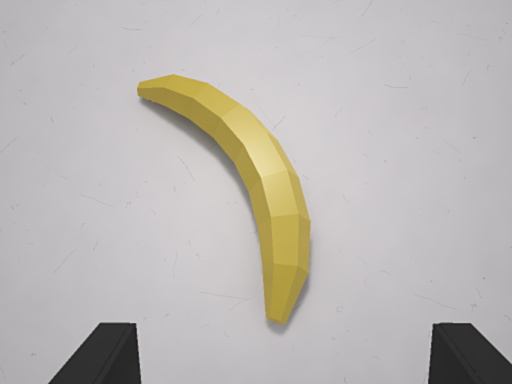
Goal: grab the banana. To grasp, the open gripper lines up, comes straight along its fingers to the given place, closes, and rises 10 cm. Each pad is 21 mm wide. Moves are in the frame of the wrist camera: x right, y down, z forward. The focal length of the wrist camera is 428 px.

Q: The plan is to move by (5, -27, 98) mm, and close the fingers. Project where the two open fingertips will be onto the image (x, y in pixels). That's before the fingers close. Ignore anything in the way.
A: (202, 227) and (359, 226)

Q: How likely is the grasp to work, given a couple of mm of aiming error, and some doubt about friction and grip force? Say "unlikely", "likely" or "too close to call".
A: too close to call
